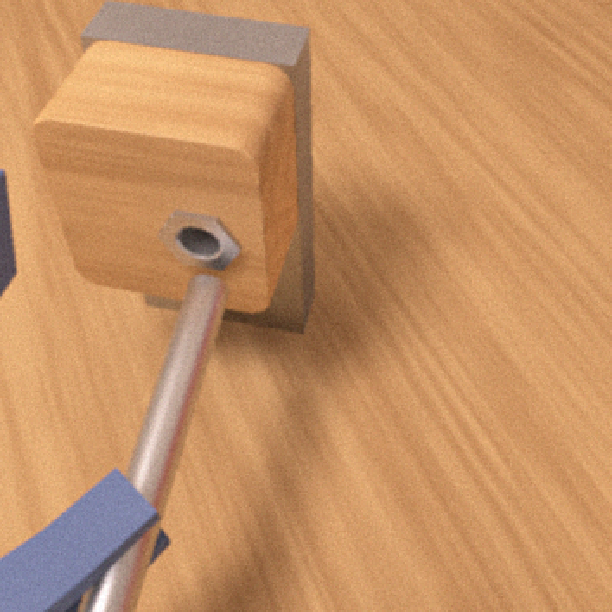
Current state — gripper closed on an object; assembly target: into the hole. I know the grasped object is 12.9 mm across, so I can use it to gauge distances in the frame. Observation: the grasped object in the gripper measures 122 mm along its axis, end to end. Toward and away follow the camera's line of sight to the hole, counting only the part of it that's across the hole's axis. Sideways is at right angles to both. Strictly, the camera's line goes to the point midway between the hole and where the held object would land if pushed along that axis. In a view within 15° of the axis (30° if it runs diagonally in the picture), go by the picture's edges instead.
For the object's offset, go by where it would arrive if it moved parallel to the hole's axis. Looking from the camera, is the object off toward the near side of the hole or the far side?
Far side

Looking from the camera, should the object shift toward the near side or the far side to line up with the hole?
Near side

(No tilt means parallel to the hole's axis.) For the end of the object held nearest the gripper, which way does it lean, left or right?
right

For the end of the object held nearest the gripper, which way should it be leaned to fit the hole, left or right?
left

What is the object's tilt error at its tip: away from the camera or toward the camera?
The tip is off by 3° toward the camera.

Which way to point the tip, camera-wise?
Away from the camera.
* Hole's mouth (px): [198, 243]
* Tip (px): [209, 286]
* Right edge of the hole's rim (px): [219, 251]
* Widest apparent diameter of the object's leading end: 41 px
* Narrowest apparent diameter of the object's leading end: 21 px
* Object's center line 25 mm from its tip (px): [186, 359]
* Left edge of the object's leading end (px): [189, 280]
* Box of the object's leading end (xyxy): [189, 274, 229, 298]
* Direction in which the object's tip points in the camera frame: [0.15, -0.72, 0.68]
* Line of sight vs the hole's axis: 54 degrees
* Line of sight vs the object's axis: 60 degrees
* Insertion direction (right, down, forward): [0.19, -0.66, 0.72]
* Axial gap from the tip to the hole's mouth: 4.6 mm
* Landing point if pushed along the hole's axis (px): [214, 275]
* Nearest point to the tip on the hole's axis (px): [193, 255]
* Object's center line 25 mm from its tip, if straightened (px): [181, 355]
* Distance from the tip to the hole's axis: 14.8 mm
